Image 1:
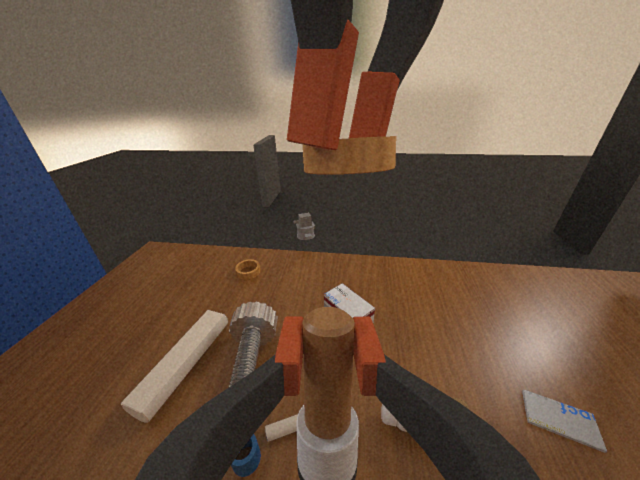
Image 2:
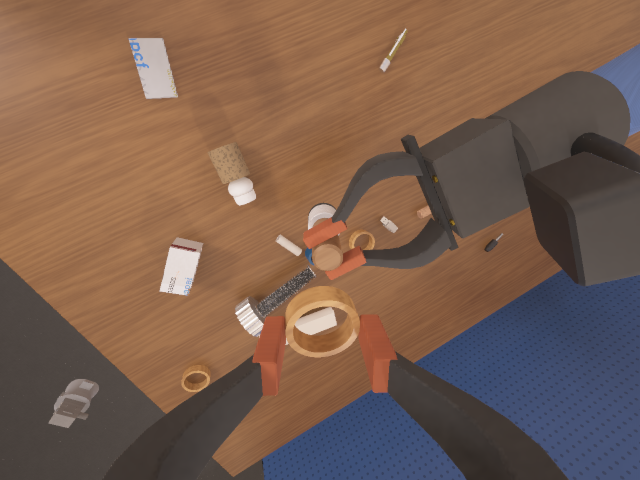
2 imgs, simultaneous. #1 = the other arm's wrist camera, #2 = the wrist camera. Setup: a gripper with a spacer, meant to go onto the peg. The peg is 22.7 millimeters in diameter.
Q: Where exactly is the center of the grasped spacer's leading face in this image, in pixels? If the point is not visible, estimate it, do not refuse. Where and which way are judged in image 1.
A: (348, 169)

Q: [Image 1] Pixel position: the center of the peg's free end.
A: (328, 317)

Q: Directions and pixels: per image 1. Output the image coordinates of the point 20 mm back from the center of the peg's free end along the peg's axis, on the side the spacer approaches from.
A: (328, 274)

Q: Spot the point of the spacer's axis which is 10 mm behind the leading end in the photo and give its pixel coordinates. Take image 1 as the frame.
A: (348, 142)

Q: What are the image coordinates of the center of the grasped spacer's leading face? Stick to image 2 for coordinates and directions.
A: (320, 314)

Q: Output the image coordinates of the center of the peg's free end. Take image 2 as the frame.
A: (327, 259)

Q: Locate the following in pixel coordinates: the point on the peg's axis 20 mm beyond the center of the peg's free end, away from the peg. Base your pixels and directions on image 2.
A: (329, 274)

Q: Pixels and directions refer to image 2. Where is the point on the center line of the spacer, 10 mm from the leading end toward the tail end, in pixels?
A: (323, 328)

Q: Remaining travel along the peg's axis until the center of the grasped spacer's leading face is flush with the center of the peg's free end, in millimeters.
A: 63 mm

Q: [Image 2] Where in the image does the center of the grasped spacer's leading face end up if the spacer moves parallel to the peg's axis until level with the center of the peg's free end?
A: (317, 253)

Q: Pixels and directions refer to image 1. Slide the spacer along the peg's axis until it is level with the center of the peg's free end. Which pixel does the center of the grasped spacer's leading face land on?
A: (345, 312)

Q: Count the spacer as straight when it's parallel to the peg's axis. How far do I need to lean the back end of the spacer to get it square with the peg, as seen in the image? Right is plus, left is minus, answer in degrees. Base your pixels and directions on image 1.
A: 2.8°

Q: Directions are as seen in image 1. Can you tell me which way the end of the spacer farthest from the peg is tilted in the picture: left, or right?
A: Left

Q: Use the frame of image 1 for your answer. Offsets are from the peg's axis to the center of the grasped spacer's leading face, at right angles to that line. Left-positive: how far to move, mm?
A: 7 mm

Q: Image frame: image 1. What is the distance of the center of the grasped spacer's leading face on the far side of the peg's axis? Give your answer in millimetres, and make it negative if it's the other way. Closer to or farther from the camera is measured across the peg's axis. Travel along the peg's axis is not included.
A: +4

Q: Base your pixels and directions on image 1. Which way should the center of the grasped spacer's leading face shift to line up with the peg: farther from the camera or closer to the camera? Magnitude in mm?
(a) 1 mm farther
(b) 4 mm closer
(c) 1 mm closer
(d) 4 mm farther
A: b

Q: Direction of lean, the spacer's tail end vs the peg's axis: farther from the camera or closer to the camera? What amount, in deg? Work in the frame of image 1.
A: closer, 5.4°

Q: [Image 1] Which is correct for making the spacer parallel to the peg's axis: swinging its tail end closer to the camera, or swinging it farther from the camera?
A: farther
